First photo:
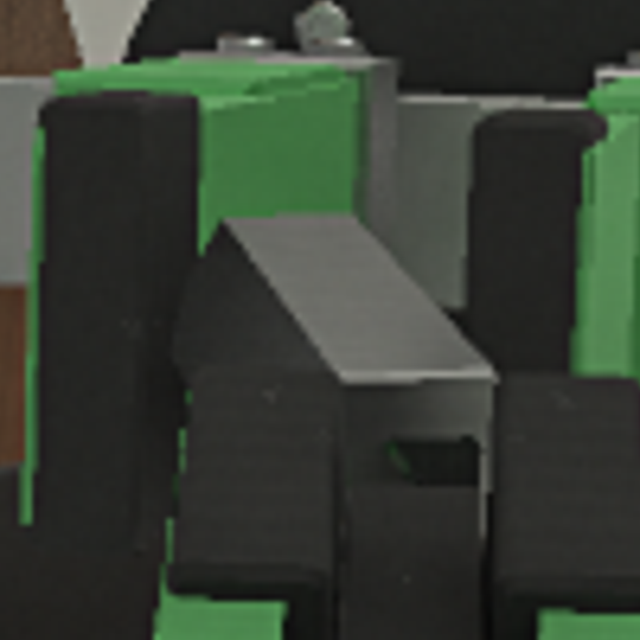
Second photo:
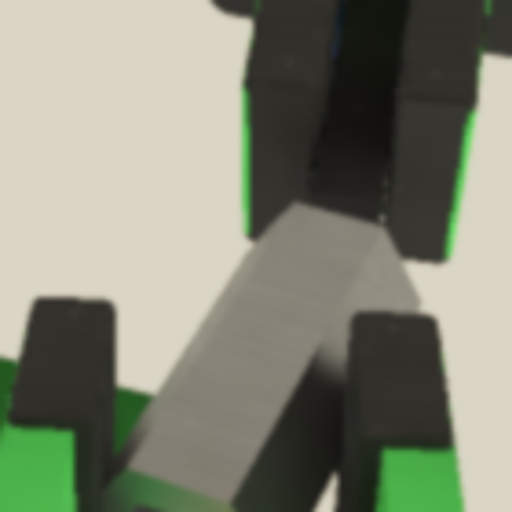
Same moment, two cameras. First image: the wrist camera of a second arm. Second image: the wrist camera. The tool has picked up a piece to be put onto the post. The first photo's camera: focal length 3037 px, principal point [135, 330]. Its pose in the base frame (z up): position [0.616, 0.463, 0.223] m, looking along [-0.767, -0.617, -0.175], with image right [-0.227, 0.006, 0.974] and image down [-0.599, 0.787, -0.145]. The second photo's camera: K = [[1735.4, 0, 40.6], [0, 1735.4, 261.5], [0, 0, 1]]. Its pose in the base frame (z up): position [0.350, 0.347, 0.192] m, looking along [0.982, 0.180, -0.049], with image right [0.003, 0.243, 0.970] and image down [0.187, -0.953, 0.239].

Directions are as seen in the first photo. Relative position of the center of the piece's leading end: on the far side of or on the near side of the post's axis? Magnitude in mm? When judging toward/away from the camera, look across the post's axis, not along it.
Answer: 0.0 mm
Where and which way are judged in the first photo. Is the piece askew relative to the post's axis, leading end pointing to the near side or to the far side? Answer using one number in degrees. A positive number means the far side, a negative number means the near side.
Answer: 0
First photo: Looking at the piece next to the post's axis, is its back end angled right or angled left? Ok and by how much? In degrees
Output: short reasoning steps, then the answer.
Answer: Leading end at [413, 504]
30 mm back along its center line: [293, 337]
If it were straight, that would be at [417, 340]
The difference has a component of 123.9 px left
At about 17.14 px/mm, that's 123.9 / 17.14 = 7.2 mm
Its back end leans asin(7.2 / 30) = 14° that way, so its leading end points right
Answer: left, 14°
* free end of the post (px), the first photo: [413, 549]
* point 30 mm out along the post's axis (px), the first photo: [418, 371]
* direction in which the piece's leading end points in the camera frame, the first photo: [0.15, 0.27, -0.95]
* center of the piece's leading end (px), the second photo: [334, 274]
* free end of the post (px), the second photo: [343, 225]
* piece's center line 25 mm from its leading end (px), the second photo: [217, 477]
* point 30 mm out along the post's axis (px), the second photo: [301, 479]
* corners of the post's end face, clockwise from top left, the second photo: [308, 192], [383, 200], [377, 257], [304, 248]
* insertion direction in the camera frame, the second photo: [0.23, -0.64, 0.73]
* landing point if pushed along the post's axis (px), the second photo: [342, 225]
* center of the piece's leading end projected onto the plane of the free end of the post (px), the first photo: [411, 549]
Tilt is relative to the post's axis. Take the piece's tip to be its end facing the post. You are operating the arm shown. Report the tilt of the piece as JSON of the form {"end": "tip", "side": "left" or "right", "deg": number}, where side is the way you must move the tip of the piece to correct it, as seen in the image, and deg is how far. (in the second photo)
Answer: {"end": "tip", "side": "left", "deg": 14}
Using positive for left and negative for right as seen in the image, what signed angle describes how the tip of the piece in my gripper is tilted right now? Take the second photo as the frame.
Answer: -14°
